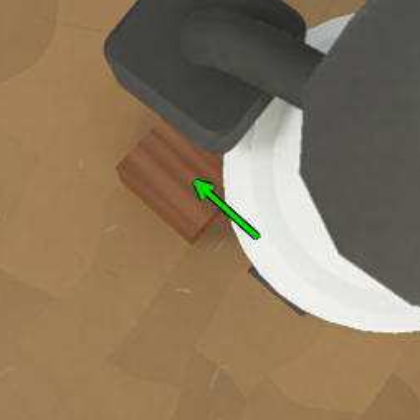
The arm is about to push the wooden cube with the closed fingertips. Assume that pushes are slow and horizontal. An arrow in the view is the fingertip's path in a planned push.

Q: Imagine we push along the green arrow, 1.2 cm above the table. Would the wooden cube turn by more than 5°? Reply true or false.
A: false
